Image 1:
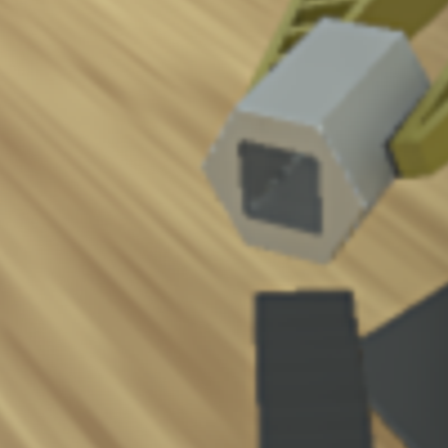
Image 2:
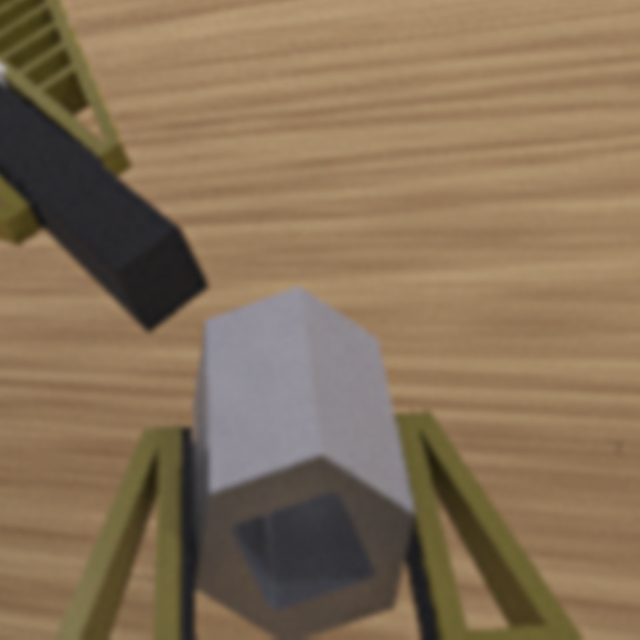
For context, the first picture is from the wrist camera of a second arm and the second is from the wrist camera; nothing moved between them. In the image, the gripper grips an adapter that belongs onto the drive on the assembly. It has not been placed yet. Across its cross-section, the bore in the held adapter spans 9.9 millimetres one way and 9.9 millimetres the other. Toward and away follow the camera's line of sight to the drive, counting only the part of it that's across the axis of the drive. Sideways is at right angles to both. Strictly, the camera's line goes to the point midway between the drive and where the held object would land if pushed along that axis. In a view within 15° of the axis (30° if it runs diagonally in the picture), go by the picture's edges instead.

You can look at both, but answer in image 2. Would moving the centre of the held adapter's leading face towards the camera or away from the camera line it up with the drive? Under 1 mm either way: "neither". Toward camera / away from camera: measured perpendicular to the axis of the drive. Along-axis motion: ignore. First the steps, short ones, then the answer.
Image 2: leading end at [284, 369], drive at [163, 280]
Image 1: leading end at [280, 187], drive at [304, 333]
Let g be the gap along the axis, d the offset away from image 2's camera, and s the offset downward in image 2
s ≈ -1.4 mm
In image 2 it looks 15.0 mm out along the axis: 0.58 g + 0.82 d + 0.01 s = 15.0
In image 1 it looks 15.2 mm out along the axis: 0.58 g - 0.77 d - 0.28 s = 15.2
Solving: g = 25.7 mm, d = 0.1 mm
Final answer: neither
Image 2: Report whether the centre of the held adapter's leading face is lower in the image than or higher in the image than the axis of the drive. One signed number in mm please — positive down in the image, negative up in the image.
-1.4
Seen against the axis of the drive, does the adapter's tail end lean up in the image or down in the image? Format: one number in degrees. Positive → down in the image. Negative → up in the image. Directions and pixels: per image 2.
27
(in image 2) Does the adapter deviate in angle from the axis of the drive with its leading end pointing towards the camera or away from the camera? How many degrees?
11 degrees away
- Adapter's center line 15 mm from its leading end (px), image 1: [338, 122]
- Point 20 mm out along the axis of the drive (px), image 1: [295, 218]
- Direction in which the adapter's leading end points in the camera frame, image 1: [-0.49, 0.30, -0.82]
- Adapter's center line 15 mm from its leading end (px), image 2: [296, 482]
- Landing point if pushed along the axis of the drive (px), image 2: [171, 271]
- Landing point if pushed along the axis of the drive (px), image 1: [290, 331]
